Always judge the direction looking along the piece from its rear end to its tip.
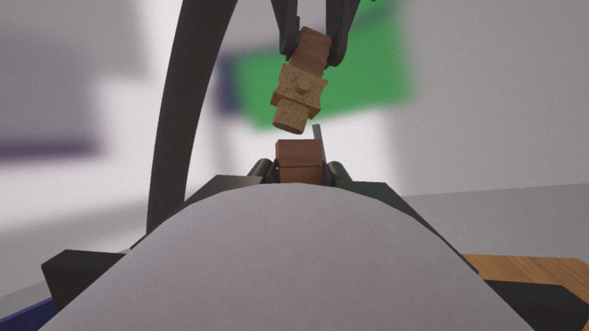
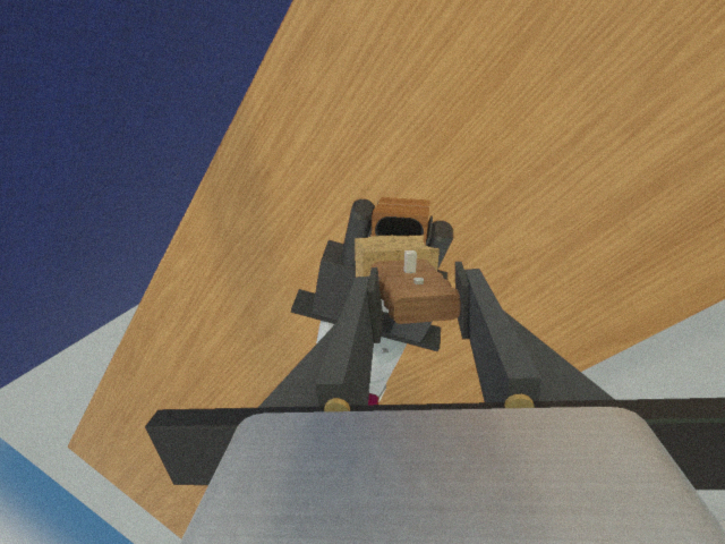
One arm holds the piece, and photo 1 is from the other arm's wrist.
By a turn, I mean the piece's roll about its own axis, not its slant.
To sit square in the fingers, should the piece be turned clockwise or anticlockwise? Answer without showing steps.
anticlockwise
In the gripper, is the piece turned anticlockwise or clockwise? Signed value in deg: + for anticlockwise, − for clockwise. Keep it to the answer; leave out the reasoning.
-7
